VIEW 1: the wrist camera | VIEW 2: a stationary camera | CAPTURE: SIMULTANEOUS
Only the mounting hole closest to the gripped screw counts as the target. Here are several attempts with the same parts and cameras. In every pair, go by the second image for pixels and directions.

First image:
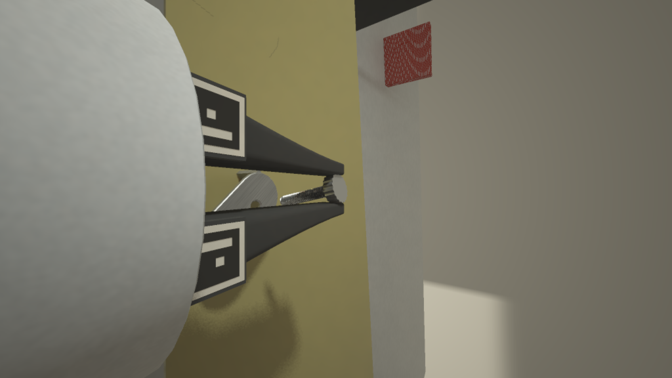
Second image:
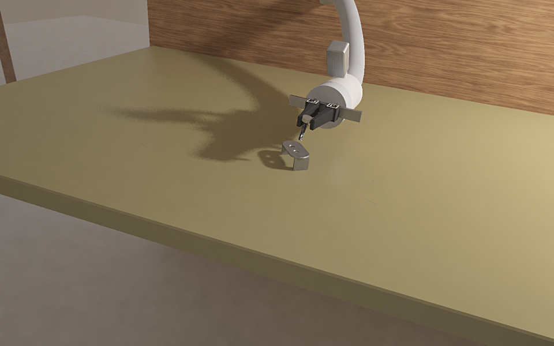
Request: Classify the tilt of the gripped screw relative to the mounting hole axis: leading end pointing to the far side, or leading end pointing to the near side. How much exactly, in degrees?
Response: 6° to the far side

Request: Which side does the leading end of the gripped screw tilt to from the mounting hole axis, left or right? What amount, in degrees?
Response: 11° left

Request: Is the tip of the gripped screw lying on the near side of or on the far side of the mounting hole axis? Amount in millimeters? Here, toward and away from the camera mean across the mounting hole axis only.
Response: 2.7 mm to the near side
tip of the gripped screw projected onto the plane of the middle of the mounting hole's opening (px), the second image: (298, 152)
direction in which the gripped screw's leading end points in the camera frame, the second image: [-0.26, 0.78, 0.57]

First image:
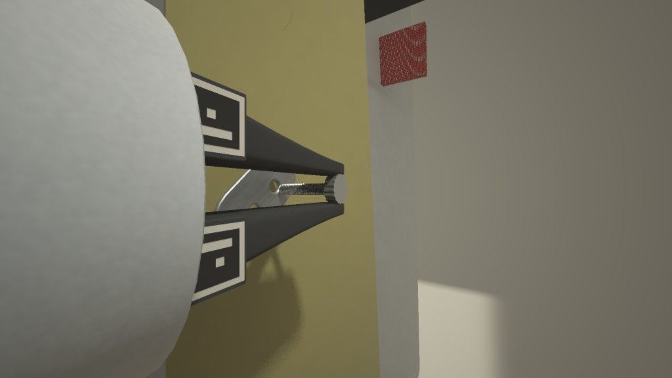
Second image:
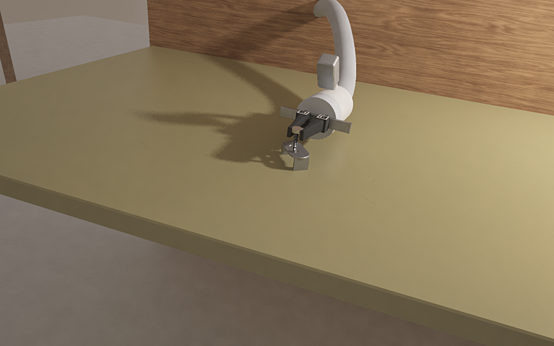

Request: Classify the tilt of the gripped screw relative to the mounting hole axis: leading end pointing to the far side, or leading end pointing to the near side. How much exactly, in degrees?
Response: 2° to the far side

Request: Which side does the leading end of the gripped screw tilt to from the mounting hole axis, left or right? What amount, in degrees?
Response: 0°

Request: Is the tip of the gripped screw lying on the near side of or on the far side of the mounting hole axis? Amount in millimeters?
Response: 3.1 mm to the near side
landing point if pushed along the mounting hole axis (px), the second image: (294, 152)
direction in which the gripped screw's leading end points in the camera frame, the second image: [-0.09, 0.86, 0.51]
